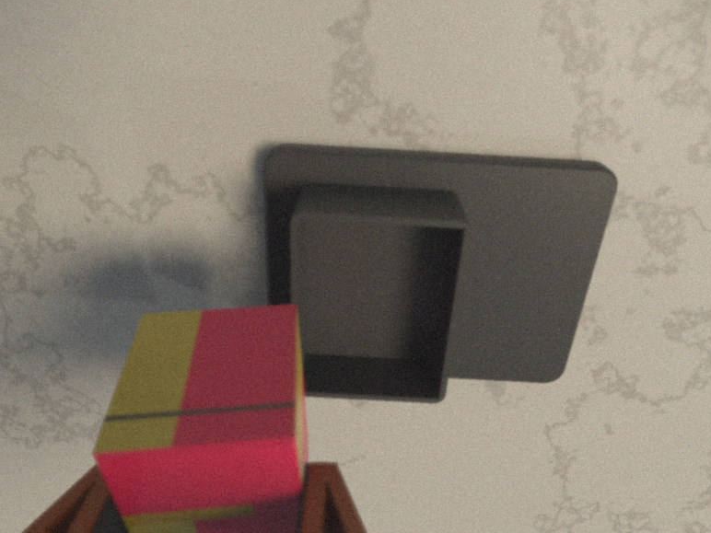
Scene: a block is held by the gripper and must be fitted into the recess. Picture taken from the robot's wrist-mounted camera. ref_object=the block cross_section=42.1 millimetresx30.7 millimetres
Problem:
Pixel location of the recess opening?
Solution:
[374, 317]
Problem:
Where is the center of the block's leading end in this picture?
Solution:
[234, 378]
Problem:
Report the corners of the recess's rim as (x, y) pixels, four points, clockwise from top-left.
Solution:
[298, 219], [465, 228], [438, 399], [298, 391]
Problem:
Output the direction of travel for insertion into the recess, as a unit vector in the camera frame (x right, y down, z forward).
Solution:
[0.02, -0.46, 0.89]
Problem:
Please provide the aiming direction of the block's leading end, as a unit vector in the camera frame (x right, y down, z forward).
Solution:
[-0.10, -0.57, 0.82]
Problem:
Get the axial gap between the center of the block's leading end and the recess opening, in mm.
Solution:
6
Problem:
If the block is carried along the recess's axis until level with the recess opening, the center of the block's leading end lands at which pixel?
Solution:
[240, 360]
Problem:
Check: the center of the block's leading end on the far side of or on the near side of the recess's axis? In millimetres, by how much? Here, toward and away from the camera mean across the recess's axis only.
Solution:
19 mm to the far side
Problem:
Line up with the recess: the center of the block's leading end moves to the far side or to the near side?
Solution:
near side
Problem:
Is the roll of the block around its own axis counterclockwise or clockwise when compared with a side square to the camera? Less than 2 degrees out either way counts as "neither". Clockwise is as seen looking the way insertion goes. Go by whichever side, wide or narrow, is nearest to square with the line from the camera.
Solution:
counterclockwise
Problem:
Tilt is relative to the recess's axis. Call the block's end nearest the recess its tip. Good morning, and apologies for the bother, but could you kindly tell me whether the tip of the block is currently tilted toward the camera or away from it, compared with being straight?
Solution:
Toward
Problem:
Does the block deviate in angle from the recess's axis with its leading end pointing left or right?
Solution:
left
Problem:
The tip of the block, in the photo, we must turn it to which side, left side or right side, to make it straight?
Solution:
right
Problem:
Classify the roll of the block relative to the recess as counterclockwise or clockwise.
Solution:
counterclockwise
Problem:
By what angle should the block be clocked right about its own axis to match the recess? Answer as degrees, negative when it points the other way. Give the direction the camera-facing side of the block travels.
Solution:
3
